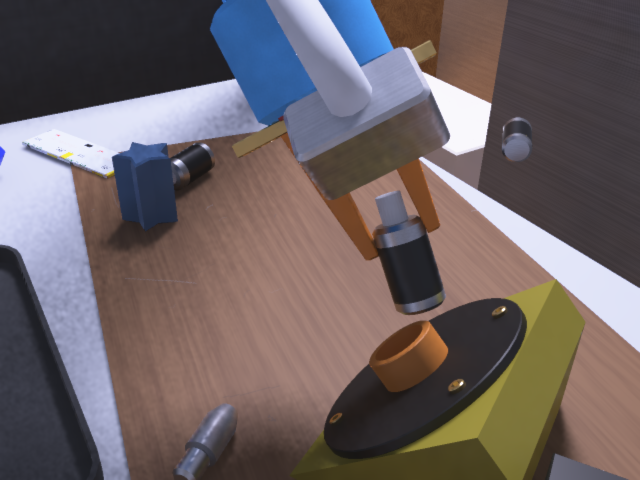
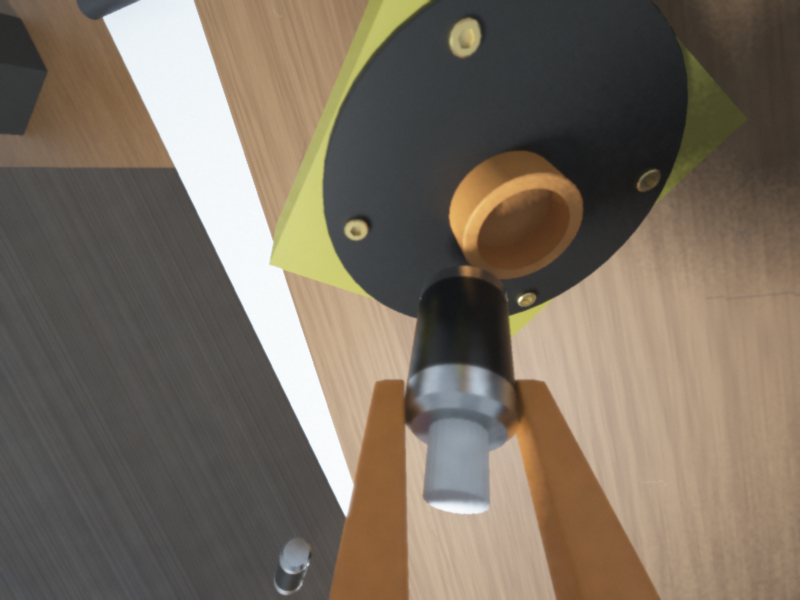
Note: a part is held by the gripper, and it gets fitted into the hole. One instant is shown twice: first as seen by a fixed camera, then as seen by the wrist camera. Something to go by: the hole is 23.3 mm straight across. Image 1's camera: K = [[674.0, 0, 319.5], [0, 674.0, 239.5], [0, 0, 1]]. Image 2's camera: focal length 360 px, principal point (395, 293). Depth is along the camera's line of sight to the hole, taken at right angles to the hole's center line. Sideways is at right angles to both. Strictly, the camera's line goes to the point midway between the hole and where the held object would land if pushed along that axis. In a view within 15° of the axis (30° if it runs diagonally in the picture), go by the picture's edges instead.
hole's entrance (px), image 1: (398, 342)
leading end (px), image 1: (422, 306)
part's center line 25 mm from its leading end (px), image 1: (405, 252)
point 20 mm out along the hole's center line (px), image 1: (370, 303)
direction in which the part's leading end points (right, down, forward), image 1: [0.31, 0.94, 0.15]
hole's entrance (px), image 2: (523, 232)
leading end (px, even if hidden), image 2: (463, 293)
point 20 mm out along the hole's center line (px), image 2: (562, 285)
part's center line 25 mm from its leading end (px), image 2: (460, 372)
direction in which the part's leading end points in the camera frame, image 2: [0.16, -0.68, 0.71]
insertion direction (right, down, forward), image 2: [-0.14, -0.67, 0.73]
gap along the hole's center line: 2.9 mm
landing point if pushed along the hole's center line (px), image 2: (460, 286)
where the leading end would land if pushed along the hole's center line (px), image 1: (425, 312)
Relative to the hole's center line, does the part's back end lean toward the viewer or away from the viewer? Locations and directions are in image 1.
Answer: toward
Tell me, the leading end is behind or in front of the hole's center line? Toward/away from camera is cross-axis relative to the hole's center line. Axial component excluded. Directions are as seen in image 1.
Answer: behind
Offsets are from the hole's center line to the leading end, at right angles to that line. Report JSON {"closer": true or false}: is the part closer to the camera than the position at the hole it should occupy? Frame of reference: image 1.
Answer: {"closer": false}
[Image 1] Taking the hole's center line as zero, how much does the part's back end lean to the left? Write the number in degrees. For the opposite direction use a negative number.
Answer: -17
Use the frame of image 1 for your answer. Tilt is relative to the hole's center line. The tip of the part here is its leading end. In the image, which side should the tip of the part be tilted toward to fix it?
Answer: Right
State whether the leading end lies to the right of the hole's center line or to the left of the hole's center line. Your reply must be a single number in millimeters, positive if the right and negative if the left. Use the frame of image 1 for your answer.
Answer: 16.7
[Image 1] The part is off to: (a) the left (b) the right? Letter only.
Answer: b
